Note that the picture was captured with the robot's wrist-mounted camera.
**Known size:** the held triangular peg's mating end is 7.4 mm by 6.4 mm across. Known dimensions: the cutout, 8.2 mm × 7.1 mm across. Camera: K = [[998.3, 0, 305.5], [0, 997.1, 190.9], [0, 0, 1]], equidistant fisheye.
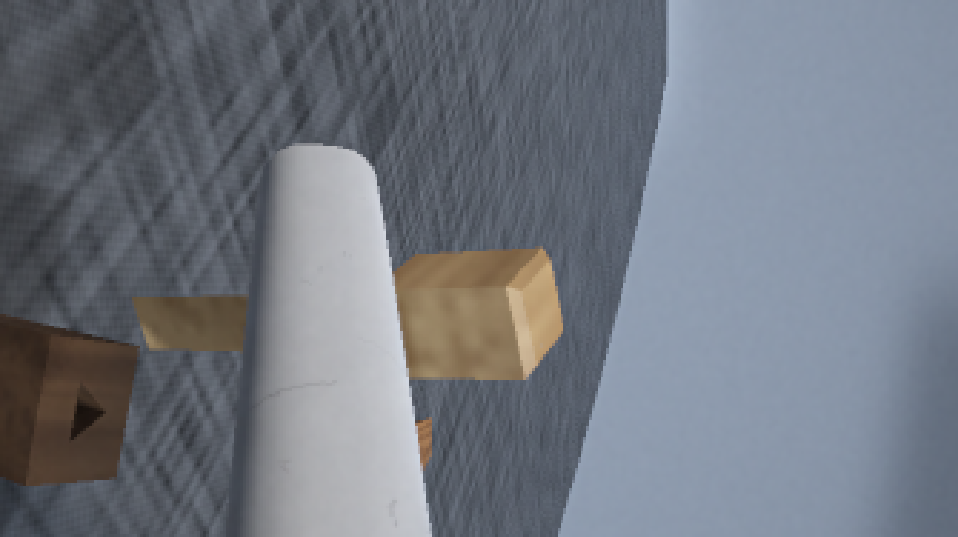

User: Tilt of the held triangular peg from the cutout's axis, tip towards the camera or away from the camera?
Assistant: Away
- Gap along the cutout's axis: 5 mm

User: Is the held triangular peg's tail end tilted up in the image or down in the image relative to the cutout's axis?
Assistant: Up

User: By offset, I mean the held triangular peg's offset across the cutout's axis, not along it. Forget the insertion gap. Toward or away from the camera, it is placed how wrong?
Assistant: Too far away from the camera

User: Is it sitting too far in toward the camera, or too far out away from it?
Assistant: Too far out away from it
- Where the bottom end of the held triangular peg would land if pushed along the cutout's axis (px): [116, 310]
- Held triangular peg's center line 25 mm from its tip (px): [300, 316]
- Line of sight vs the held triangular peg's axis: 44°
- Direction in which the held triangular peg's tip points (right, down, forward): [-0.80, 0.08, 0.59]

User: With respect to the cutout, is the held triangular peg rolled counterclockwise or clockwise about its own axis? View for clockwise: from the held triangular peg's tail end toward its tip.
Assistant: Counterclockwise

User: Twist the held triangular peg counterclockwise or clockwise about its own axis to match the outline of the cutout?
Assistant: Clockwise
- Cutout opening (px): [85, 412]
